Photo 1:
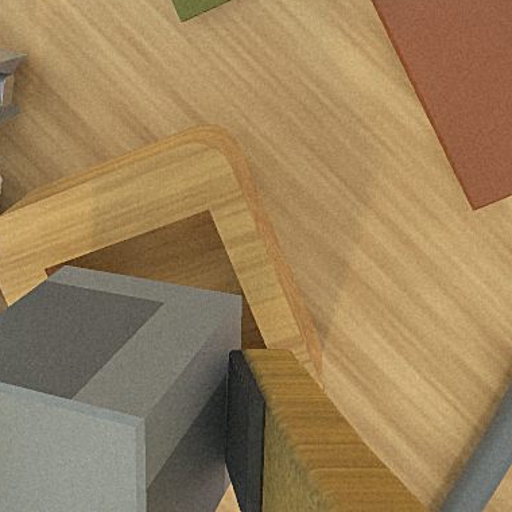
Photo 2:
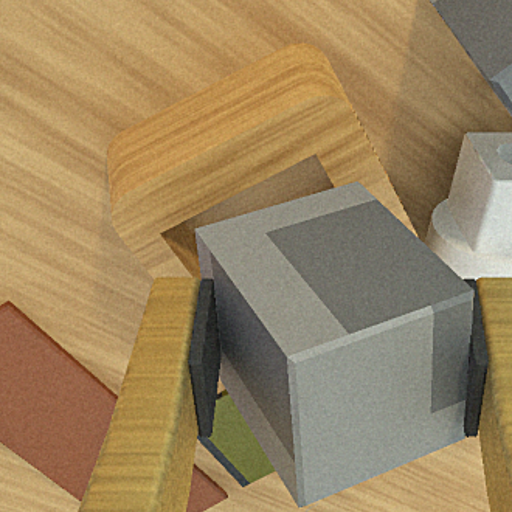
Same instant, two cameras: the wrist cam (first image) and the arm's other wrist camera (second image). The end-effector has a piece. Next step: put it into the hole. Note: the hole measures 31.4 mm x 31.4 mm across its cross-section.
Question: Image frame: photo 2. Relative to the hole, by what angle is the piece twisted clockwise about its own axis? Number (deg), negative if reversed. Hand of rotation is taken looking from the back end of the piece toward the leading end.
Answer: 23.5
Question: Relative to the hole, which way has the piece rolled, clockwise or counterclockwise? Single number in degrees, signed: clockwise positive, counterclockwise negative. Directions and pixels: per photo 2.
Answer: 23.5
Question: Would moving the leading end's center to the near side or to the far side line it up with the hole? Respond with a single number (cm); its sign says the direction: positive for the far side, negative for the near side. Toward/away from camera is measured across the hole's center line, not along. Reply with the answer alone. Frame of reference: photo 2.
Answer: 0.30
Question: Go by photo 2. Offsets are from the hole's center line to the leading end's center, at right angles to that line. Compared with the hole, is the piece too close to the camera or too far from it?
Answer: Too close
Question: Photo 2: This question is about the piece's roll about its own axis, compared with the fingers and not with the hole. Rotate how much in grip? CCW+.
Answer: -2.0°
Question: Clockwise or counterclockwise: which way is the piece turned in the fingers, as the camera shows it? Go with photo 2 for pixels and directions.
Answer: counterclockwise
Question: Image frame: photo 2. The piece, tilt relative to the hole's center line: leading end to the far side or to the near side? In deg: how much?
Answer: far side, 1.3°
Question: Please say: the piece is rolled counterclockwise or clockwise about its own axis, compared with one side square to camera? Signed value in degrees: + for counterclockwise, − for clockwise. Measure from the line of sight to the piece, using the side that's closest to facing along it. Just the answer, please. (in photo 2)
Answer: -27.2
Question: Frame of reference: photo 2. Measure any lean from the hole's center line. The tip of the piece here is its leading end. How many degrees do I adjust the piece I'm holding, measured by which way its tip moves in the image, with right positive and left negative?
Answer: 14.5°
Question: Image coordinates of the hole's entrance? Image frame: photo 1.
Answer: (159, 321)
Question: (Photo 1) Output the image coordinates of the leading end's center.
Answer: (152, 363)
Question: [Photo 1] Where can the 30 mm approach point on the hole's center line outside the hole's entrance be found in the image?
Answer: (126, 403)
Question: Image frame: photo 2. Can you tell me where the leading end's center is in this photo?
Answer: (282, 273)
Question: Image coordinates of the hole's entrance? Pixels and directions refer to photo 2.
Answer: (275, 252)
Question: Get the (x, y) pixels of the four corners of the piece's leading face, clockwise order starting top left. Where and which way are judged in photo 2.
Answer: (198, 229), (351, 184), (354, 312), (215, 360)
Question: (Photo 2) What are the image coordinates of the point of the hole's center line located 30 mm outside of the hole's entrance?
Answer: (308, 363)
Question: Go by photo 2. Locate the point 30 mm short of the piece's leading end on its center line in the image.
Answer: (363, 374)
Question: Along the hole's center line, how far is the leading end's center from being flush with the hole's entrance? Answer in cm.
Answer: 1.02 cm
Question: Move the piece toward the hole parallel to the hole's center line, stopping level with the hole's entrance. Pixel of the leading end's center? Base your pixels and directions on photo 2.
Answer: (272, 239)
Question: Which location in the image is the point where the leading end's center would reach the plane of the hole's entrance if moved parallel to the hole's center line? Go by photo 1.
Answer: (161, 338)
